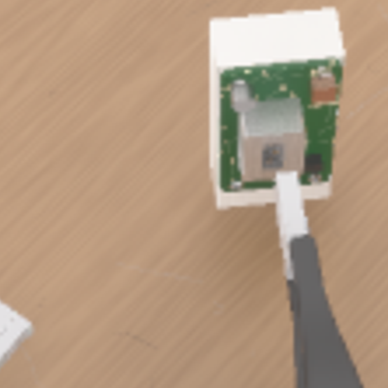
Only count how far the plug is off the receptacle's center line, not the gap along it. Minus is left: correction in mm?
-2.3 mm
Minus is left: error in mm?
2.3 mm
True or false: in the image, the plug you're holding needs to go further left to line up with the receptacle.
True
